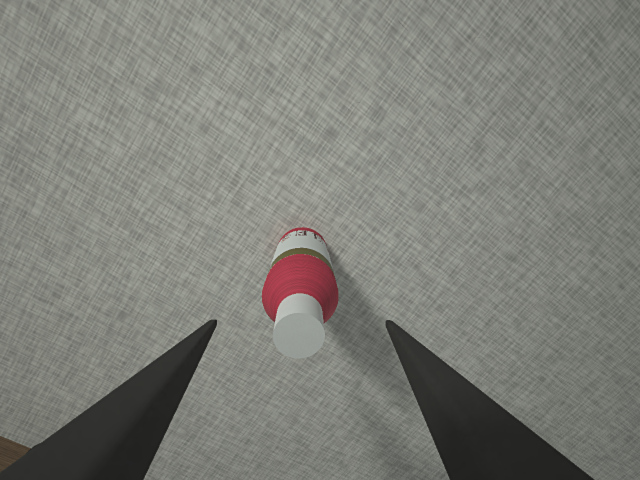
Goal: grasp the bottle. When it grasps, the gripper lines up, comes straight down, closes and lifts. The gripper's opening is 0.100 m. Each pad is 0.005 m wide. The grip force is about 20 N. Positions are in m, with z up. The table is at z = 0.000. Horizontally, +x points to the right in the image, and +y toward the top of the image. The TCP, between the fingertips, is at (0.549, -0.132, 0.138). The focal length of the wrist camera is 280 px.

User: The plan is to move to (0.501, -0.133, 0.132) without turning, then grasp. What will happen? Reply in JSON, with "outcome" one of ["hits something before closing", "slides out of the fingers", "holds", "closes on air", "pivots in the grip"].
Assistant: {"outcome": "hits something before closing"}

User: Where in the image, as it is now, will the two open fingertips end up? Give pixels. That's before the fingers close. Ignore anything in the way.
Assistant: (137, 320) and (304, 320)

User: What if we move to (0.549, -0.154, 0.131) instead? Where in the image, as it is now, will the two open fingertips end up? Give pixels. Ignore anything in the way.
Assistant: (223, 347) and (380, 347)

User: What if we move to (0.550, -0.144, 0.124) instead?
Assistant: (226, 327) and (379, 328)
